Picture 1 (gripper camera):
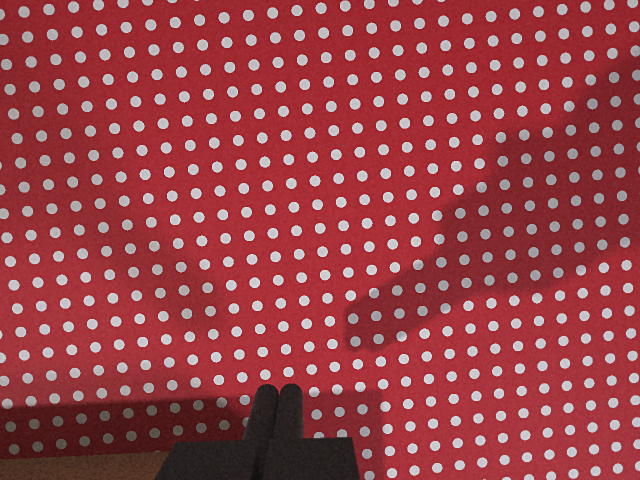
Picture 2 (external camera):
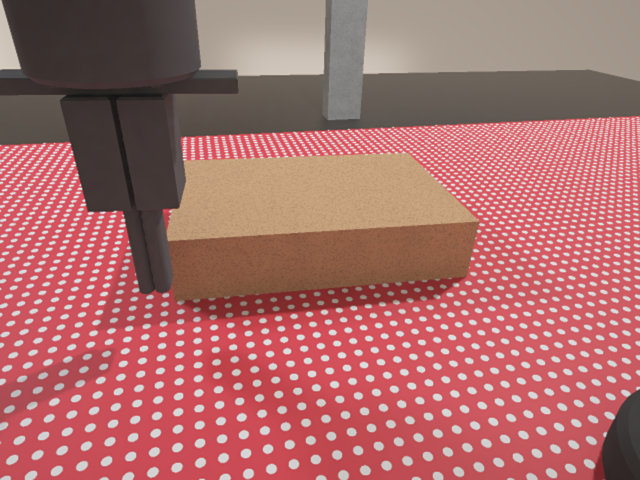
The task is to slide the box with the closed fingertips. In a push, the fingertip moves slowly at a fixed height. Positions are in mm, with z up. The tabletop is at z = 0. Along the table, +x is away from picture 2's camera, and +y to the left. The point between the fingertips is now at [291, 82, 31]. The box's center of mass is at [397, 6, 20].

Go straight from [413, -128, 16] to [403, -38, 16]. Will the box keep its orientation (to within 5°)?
Yes
